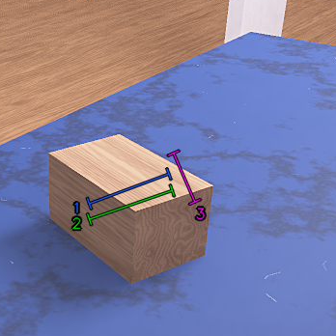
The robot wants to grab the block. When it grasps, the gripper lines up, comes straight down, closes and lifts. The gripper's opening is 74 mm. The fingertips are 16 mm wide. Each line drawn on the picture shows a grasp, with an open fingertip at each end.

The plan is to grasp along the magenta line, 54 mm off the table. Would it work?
No
